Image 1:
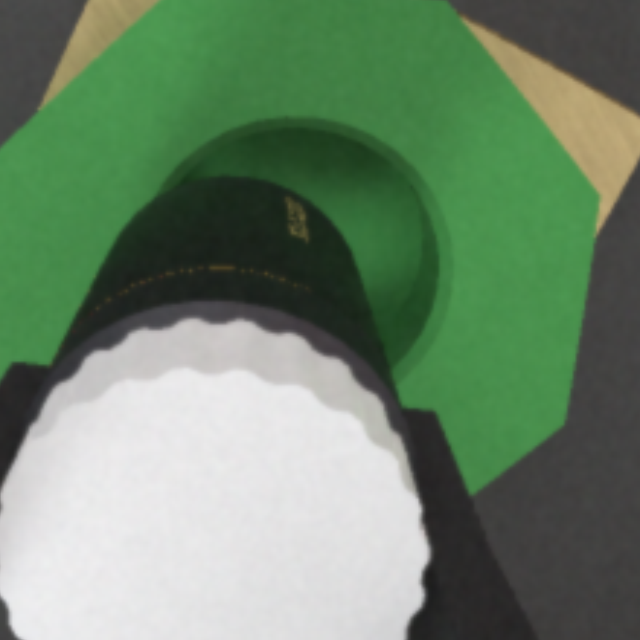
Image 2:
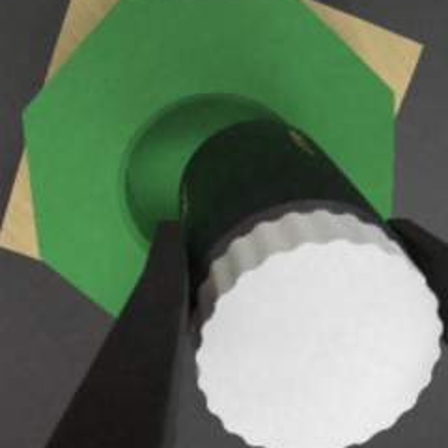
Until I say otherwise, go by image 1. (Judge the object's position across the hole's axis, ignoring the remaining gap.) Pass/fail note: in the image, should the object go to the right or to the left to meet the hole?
To the right
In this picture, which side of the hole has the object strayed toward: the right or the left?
It has strayed toward the left.
